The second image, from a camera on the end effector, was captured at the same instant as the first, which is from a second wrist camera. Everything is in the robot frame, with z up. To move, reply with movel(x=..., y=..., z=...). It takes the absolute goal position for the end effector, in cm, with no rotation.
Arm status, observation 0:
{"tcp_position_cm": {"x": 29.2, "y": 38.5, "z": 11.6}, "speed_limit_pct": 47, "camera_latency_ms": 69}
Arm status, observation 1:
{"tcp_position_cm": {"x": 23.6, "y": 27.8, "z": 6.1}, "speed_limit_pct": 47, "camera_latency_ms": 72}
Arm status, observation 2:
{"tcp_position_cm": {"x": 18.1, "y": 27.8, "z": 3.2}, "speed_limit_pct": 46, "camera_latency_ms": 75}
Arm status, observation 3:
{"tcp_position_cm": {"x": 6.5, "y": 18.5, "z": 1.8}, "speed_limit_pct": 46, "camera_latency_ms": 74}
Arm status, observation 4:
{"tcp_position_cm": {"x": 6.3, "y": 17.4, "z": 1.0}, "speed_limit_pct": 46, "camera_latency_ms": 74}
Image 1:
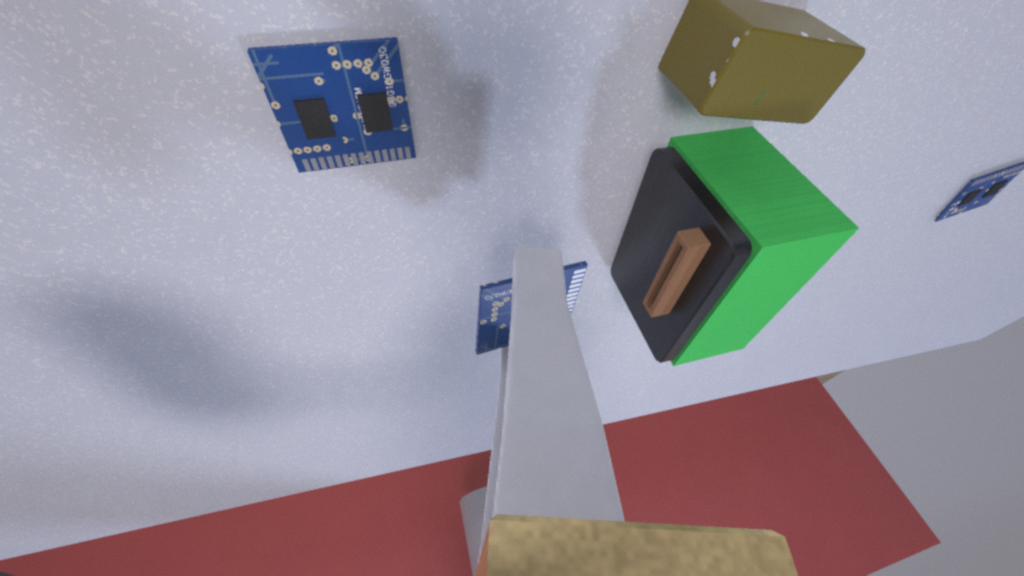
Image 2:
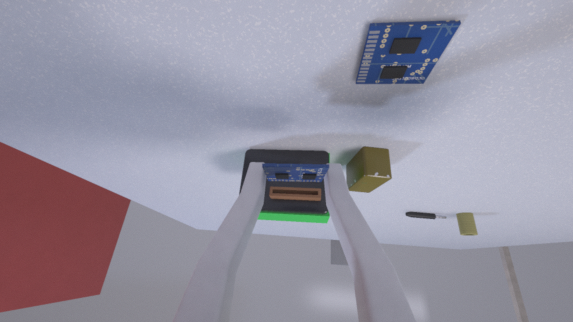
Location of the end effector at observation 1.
{"x": 23.6, "y": 27.8, "z": 6.1}
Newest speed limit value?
46%
